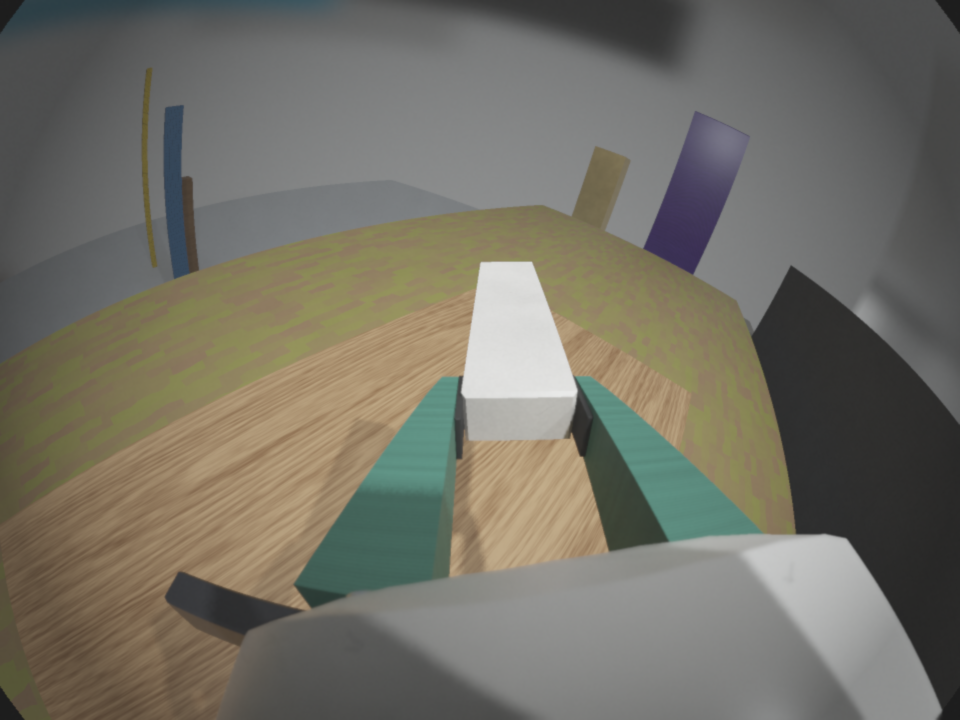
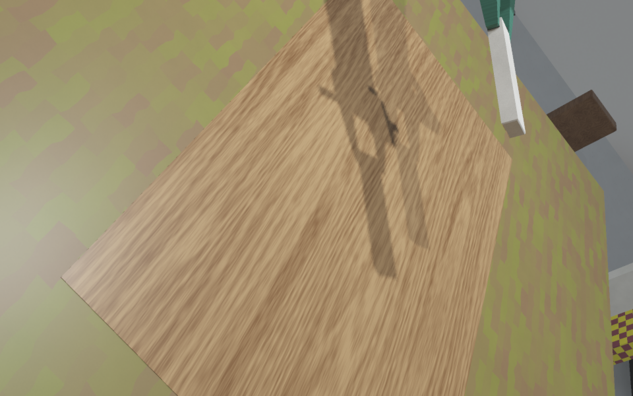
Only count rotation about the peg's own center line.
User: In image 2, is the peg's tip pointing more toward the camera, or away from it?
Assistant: Toward

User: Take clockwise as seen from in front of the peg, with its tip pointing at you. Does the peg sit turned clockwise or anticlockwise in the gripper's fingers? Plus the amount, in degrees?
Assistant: Clockwise, 2.2°

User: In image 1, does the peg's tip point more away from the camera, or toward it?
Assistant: Away
